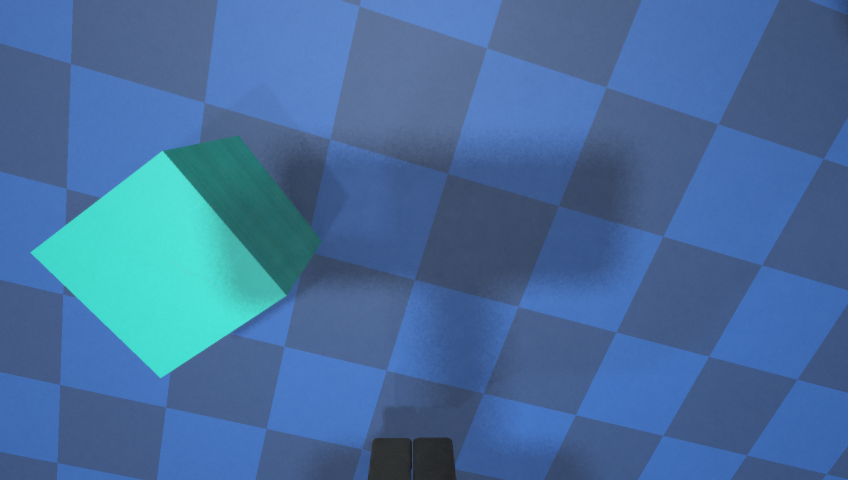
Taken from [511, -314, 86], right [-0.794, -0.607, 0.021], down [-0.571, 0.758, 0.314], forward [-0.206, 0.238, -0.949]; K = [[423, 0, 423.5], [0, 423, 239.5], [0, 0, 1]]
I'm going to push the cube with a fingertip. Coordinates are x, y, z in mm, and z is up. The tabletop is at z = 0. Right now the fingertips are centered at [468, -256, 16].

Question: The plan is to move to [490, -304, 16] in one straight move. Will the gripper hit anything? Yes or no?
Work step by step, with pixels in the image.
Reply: Path of the gripper's tip: [412, 457] to [479, 222]
Height above the table: 16 mm to 16 mm
Nothing is in the way.
Answer: No
